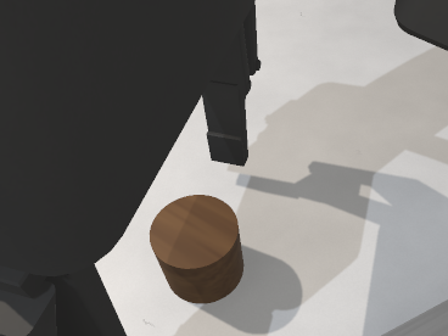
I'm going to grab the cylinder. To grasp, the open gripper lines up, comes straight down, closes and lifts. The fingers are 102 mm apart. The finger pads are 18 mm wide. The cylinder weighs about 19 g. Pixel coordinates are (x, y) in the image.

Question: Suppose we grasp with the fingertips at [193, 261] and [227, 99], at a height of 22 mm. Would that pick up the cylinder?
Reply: No
